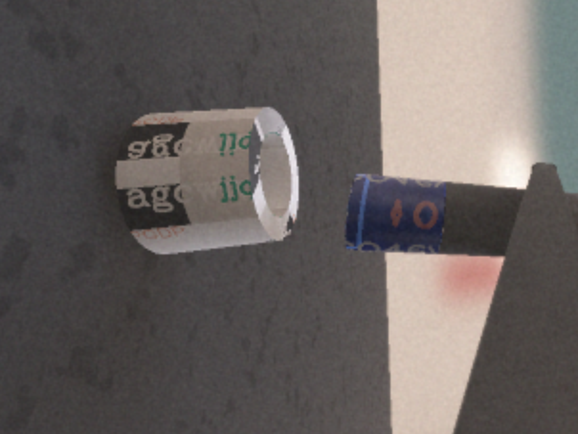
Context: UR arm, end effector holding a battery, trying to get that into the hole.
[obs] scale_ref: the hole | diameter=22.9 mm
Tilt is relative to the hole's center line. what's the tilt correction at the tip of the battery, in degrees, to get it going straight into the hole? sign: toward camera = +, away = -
-3°
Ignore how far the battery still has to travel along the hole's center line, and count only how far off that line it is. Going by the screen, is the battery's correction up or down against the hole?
The correction is up on the screen.
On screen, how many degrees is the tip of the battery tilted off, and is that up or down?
11°, up
